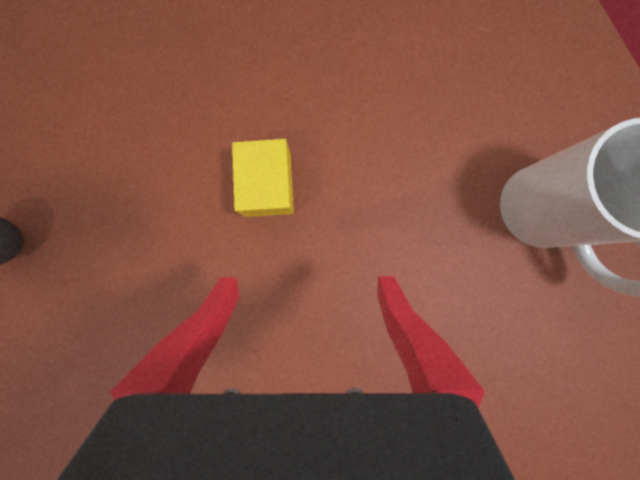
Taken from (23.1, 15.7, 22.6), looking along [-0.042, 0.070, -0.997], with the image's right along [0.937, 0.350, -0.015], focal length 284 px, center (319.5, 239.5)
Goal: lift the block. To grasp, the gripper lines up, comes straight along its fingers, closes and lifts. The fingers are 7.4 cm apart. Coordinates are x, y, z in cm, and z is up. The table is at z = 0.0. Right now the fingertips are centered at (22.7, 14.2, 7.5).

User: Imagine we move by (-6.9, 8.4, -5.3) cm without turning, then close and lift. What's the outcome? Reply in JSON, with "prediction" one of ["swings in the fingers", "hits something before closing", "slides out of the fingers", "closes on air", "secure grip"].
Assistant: {"prediction": "secure grip"}

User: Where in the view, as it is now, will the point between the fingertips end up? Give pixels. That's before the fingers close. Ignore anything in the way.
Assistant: (264, 141)

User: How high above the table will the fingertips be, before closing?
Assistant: 2.1 cm

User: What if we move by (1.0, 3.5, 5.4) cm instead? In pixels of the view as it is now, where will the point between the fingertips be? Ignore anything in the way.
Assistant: (361, 212)

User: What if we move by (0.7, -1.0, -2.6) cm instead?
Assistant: (315, 301)

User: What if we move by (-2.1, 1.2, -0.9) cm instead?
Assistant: (281, 252)

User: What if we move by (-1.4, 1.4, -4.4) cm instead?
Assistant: (299, 255)
